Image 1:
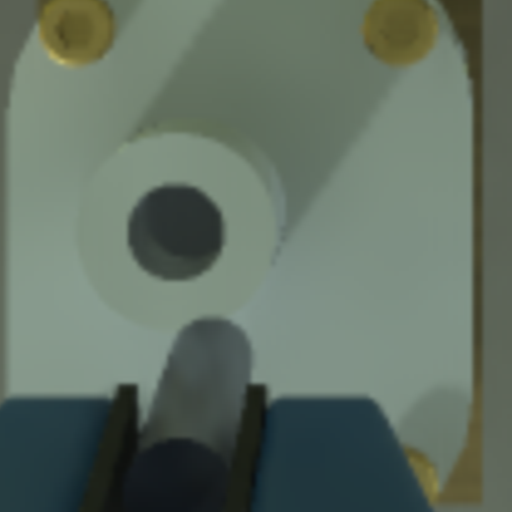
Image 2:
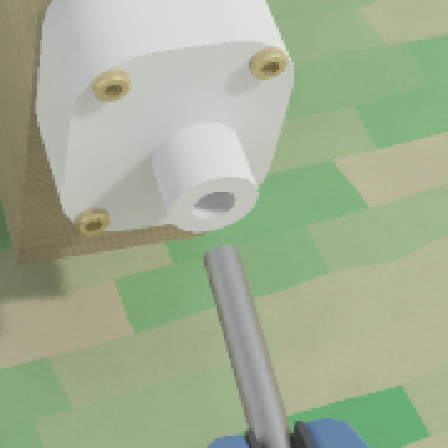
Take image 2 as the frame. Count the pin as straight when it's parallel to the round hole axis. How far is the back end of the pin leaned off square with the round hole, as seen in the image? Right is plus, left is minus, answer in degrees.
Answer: -4°
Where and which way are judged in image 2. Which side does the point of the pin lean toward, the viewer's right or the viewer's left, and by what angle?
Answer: The viewer's right, 4°
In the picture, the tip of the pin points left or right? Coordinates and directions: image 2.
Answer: right
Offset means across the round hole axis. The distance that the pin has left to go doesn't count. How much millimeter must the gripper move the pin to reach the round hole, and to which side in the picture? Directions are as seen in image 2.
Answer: 1.5 mm to the right
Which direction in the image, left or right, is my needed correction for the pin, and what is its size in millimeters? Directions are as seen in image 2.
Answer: Right, 1.5 mm
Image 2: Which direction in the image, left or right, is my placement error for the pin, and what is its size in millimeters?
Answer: Left, 1.5 mm
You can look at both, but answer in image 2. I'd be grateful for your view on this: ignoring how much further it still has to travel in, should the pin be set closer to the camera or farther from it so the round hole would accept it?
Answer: farther
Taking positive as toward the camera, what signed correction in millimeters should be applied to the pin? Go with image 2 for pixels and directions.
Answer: -7.3 mm
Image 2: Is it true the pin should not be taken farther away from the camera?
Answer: No
